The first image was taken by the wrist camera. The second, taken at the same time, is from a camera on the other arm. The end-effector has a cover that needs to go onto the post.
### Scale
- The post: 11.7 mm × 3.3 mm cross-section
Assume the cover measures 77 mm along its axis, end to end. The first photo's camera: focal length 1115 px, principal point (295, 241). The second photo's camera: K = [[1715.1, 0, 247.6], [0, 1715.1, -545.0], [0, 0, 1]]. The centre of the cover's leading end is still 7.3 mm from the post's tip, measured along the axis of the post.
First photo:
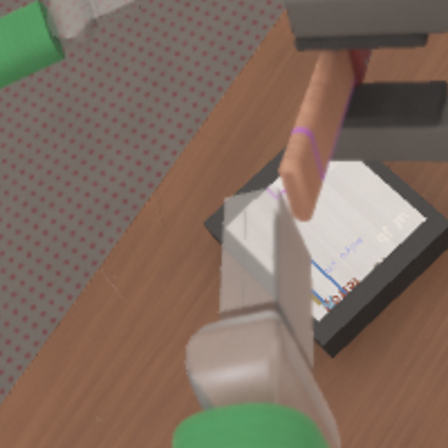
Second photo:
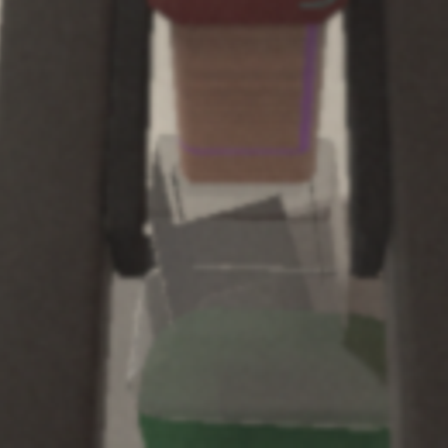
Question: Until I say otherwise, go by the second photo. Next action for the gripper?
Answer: Swing the cover's tail end 5° left and 13° to the far side, pivoting on its leading end. Twist it 4° clockwise, as seen from its tail end. Shift the cover 0.6 mm right and 2.0 mm to the near side. Then guide it straight on.

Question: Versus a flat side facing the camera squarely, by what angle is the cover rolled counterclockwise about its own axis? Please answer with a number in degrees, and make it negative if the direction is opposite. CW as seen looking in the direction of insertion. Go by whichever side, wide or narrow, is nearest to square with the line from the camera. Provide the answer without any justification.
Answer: 14
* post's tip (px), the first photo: (294, 197)
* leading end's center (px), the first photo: (269, 228)
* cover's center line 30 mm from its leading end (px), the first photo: (267, 403)
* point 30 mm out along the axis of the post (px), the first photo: (242, 352)
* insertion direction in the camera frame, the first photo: [0.23, -0.70, 0.68]
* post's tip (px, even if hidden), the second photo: (248, 168)
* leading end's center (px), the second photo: (241, 175)
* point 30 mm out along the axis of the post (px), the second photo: (248, 278)
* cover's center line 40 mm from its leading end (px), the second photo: (278, 396)
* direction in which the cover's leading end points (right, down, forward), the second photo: [-0.09, -0.81, -0.58]
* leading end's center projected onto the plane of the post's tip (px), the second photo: (240, 144)
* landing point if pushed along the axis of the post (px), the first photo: (281, 194)
